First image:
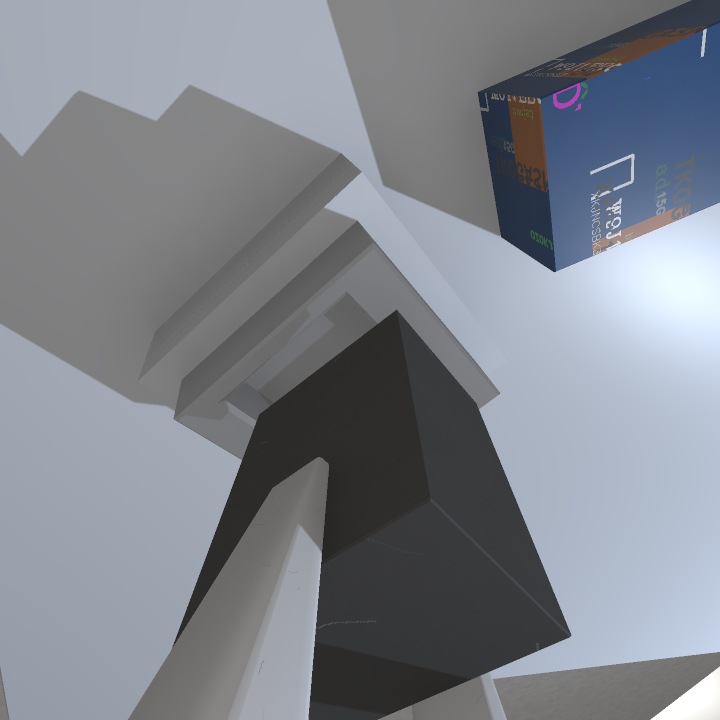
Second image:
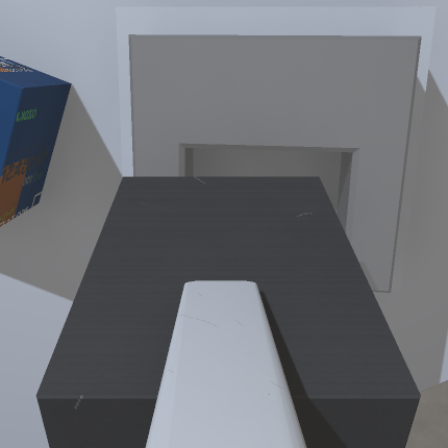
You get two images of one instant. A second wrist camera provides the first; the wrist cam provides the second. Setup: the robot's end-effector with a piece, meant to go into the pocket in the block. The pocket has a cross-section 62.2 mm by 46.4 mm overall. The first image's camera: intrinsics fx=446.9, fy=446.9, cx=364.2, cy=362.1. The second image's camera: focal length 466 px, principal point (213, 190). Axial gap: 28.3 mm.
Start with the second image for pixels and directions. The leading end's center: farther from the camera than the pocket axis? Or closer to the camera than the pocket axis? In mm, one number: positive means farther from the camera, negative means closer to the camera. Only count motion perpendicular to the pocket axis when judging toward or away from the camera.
1.5

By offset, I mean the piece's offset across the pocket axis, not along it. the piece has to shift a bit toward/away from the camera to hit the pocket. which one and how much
toward, 1.5 mm

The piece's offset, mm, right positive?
-14.5 mm

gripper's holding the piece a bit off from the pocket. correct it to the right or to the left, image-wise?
to the right

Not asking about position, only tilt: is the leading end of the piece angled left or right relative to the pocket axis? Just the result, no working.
Left

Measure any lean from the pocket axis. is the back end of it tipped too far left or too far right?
right

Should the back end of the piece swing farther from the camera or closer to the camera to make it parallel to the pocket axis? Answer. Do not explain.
Closer
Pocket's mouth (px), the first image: (324, 386)
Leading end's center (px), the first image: (367, 408)
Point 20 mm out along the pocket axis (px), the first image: (332, 418)
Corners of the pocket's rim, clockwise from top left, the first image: (224, 403), (345, 298), (417, 371), (307, 458)
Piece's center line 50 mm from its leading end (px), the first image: (368, 522)
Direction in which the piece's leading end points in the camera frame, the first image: [0.00, -0.46, 0.89]
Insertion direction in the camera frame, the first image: [-0.21, -0.54, 0.82]
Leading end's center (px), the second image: (220, 236)
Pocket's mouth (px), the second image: (264, 211)
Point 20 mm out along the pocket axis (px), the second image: (265, 228)
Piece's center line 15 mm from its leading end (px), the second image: (221, 264)
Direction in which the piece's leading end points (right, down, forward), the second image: [0.00, -0.46, 0.89]
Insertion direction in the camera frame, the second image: [0.10, -0.26, 0.96]
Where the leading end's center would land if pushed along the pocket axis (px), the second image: (226, 210)
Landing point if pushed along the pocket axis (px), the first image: (351, 363)
